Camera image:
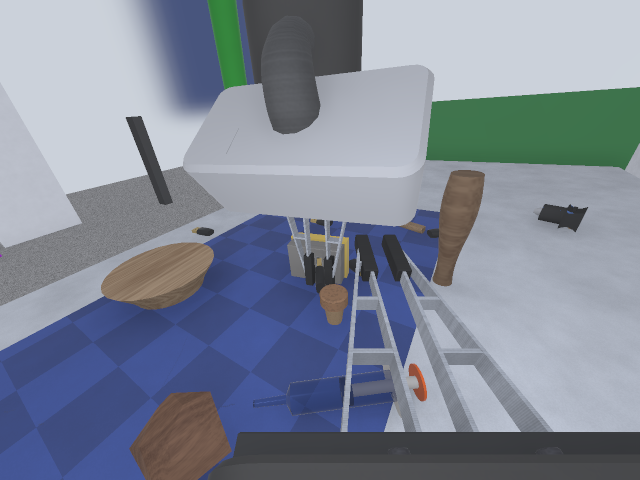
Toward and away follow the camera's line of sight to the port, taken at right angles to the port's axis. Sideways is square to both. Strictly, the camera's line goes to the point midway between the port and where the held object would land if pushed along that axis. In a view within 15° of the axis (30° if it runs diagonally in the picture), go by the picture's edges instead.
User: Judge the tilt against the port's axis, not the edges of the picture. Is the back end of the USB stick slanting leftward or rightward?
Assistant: It slants rightward.
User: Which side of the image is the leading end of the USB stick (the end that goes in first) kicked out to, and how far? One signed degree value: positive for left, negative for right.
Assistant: 22°
